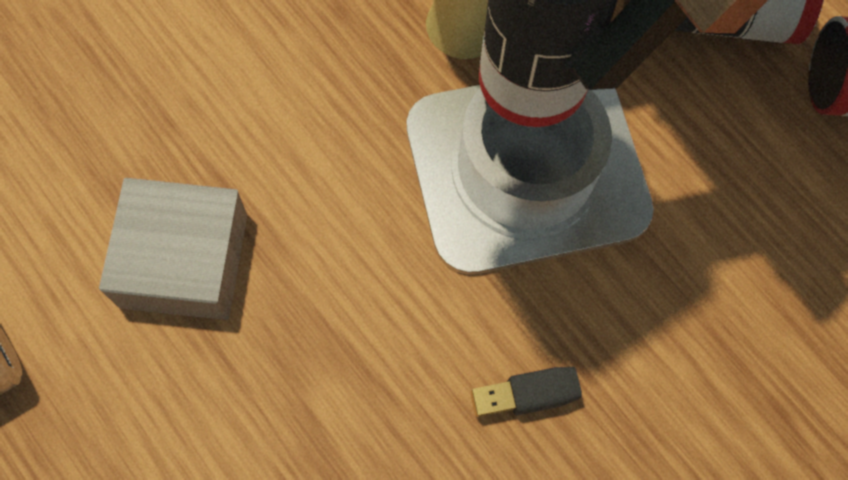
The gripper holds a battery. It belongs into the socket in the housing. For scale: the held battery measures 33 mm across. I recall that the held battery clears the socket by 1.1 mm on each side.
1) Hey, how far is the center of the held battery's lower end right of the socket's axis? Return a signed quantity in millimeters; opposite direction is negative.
-6.0

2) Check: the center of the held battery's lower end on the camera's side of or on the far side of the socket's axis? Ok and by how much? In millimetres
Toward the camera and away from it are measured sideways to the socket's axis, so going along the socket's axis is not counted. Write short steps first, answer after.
Bottom at (533, 79), socket at (537, 131)
Gap along the axis ≈ 10.7 mm
Pushed straight in, it lands at (528, 96)
Its miss has a component of 31.6 px away from the camera
Scale that way ≈ 2.87 px/mm
Offset = 31.6 / 2.87 = 11.0 mm
Answer: far side, 11.0 mm

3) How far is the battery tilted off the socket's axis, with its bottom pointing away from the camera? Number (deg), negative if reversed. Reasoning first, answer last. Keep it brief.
Bottom at (533, 79)
30 mm back along its center line: (546, 21)
If it were straight, that would be at (549, 24)
The difference has a component of 2.7 px away from the camera
At about 3.16 px/mm, that's 2.7 / 3.16 = 0.9 mm
Its rear end leans asin(0.9 / 30) = 2° that way, so its bottom points towards the camera
Answer: -2

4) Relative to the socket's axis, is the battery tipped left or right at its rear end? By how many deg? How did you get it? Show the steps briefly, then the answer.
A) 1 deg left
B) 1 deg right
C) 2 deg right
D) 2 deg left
Bottom at (533, 79)
30 mm back along its center line: (546, 21)
If it were straight, that would be at (549, 24)
The difference has a component of 3.5 px left
At about 3.68 px/mm, that's 3.5 / 3.68 = 1.0 mm
Its rear end leans asin(1.0 / 30) = 2° that way, so its bottom points right
Answer: D

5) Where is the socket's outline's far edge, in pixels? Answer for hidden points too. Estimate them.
(552, 84)

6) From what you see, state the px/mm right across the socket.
3.2

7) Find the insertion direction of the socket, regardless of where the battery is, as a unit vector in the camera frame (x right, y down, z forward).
[-0.03, 0.33, 0.94]

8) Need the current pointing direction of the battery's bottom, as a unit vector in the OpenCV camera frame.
[-0.01, 0.37, 0.93]

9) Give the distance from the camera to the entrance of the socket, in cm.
29.2 cm

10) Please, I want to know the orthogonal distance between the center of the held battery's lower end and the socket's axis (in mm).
12.6 mm
